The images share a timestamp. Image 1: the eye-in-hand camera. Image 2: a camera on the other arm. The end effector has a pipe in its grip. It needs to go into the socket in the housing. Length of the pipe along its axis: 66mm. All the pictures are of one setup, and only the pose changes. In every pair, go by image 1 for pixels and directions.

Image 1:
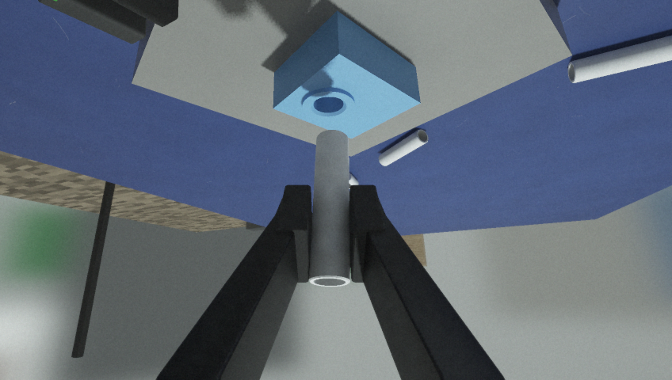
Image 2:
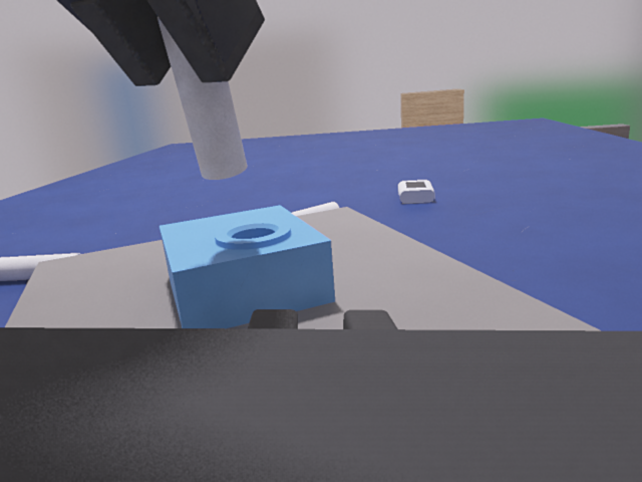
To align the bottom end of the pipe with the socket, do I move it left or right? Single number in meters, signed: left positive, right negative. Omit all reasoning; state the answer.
0.0014
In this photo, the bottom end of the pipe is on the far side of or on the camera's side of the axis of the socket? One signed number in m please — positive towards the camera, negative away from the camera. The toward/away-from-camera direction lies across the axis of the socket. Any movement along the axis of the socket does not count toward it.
0.0096
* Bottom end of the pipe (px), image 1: (332, 140)

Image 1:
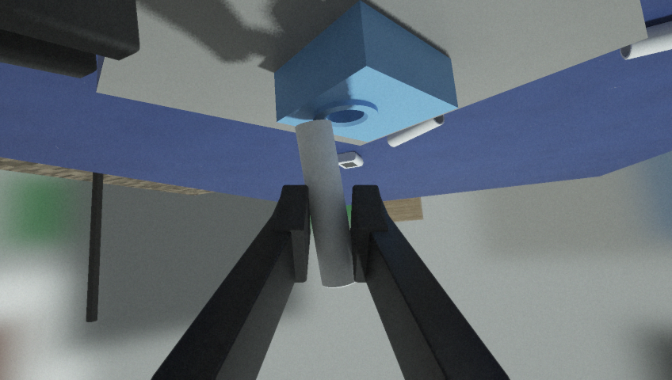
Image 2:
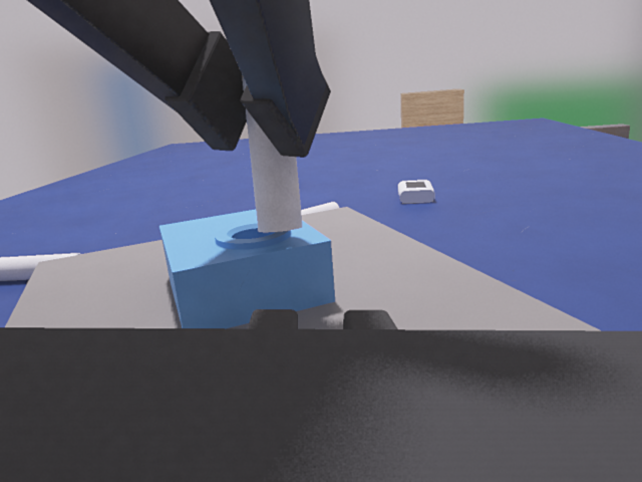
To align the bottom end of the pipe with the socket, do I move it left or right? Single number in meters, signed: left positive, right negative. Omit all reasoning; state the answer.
-0.0138
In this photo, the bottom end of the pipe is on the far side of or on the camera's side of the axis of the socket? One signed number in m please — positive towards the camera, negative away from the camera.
0.0032
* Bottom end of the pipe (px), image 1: (313, 124)

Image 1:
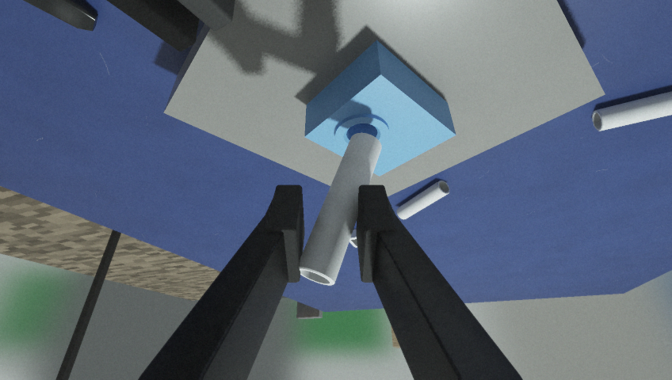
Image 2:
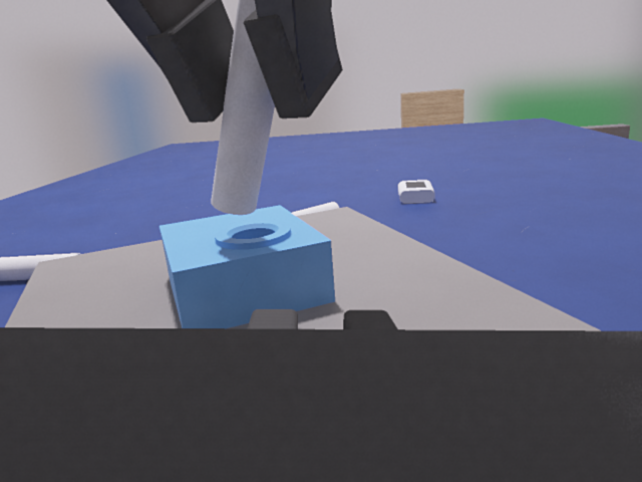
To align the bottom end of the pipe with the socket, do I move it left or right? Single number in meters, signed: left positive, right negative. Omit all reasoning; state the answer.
0.0015
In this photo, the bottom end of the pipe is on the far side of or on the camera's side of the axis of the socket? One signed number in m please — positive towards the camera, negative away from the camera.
0.0081
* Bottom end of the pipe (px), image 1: (365, 144)
